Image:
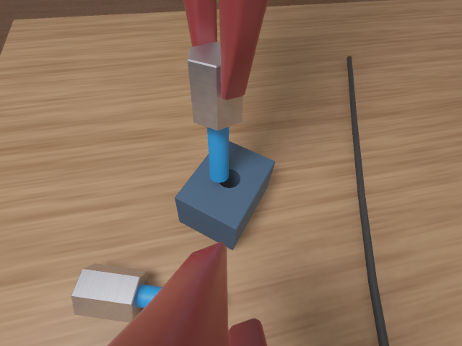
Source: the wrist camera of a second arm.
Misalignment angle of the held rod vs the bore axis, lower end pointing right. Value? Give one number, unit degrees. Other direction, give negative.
3

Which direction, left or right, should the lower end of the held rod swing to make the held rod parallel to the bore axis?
Left

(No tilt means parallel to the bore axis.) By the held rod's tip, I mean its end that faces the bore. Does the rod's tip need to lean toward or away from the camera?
It needs to lean away from the camera.

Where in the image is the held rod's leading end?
(219, 175)

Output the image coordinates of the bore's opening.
(228, 178)

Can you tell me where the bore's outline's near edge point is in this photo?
(228, 188)

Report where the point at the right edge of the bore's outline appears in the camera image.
(240, 179)

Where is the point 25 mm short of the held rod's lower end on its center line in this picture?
(218, 142)

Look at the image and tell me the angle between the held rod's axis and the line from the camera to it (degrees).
45

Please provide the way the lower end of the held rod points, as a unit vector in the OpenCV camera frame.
[-0.01, 0.72, 0.70]

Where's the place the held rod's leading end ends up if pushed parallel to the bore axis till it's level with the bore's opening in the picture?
(219, 179)

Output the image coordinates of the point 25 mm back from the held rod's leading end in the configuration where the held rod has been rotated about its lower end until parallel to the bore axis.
(220, 148)

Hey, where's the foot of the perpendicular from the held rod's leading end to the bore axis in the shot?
(229, 174)
